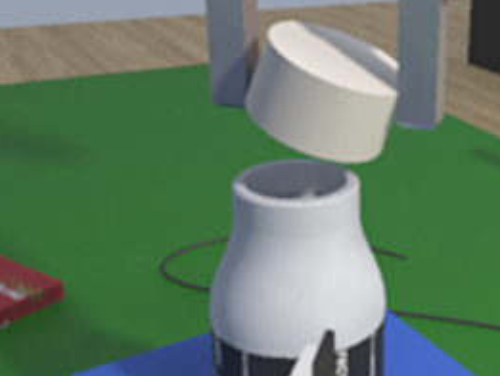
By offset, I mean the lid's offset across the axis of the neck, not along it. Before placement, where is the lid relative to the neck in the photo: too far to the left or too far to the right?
It's too far to the right.
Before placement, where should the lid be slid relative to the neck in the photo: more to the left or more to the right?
It should be slid more to the left.
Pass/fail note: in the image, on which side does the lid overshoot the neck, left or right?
Right
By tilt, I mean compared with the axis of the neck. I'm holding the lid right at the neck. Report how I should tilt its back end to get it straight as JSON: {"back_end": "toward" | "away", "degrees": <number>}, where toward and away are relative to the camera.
{"back_end": "away", "degrees": 9}
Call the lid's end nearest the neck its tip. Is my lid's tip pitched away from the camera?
Yes.
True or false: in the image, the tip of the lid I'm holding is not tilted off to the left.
False
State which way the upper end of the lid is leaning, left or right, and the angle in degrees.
Right, 19 degrees
